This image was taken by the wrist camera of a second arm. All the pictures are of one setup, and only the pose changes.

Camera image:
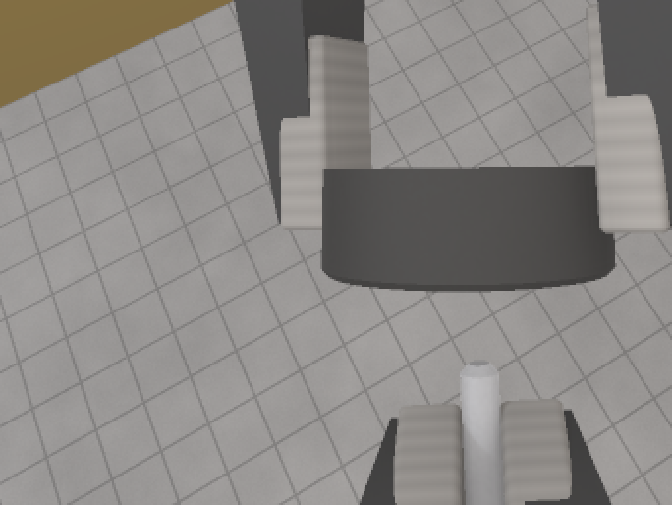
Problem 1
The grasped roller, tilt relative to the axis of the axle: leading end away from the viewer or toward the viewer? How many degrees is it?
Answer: toward, 2°
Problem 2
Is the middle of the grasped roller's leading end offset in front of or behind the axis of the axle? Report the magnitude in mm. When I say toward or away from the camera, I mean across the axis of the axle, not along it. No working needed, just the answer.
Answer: behind, 1.0 mm
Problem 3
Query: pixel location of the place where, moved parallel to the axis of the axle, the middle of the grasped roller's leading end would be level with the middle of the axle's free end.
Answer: [472, 361]
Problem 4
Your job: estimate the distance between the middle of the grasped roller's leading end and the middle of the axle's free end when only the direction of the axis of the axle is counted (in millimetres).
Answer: 11.4 mm

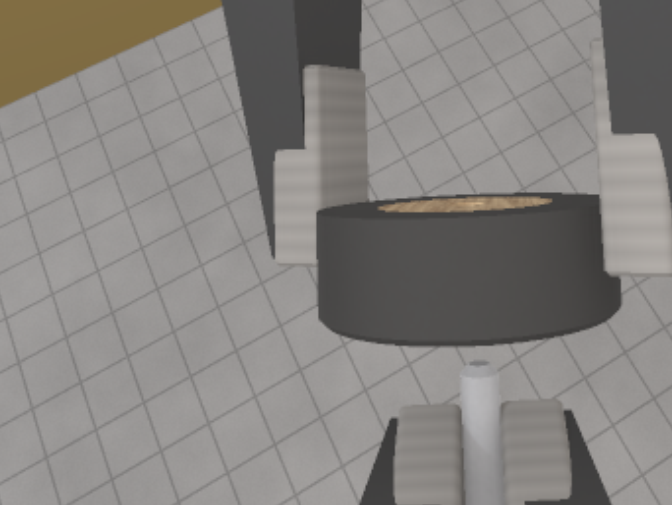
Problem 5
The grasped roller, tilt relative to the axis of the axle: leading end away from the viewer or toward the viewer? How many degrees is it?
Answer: 0°
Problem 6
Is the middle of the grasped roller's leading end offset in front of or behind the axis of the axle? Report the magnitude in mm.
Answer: in front, 1.8 mm
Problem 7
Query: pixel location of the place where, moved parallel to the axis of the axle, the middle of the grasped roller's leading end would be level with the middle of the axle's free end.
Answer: [472, 367]
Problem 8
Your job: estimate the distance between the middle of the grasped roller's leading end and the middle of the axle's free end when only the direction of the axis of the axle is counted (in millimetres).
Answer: 6.9 mm
